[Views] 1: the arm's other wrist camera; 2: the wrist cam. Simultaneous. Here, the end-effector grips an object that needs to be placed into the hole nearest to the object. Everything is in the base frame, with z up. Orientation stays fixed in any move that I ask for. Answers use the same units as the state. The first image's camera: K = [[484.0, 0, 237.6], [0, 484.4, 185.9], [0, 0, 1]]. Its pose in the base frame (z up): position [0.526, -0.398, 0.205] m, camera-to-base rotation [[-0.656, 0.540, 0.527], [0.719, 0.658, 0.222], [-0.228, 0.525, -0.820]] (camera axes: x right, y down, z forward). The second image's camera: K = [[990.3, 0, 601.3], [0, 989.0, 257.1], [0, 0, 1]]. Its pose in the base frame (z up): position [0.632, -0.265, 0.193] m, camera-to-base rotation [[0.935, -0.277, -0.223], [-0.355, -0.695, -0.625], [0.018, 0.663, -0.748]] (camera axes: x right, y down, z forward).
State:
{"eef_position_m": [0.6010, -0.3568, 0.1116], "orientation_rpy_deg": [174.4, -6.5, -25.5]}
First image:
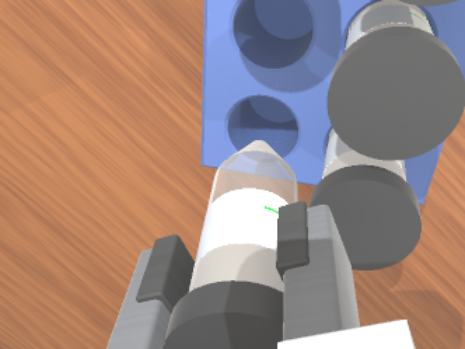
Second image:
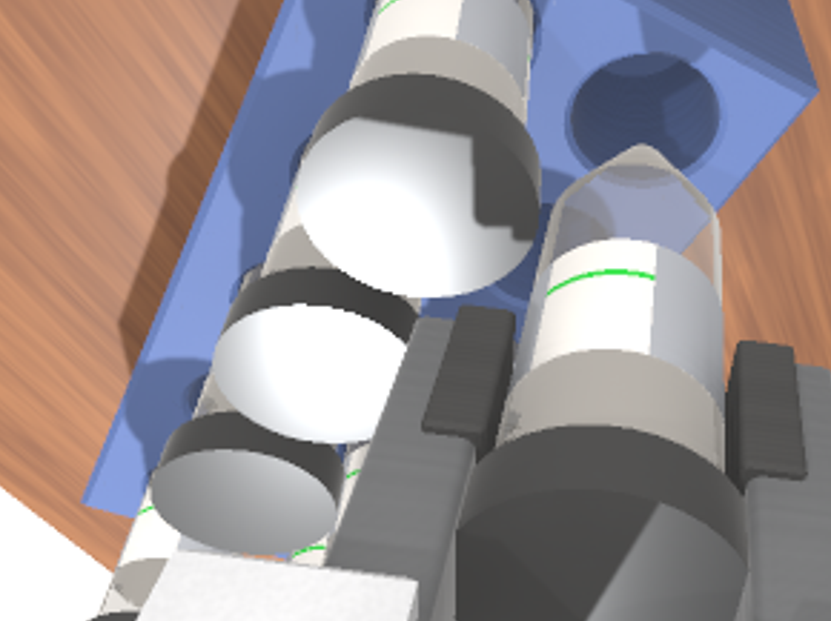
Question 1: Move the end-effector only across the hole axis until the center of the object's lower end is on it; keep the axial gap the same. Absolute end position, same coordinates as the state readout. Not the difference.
[0.6019, -0.3579, 0.1116]
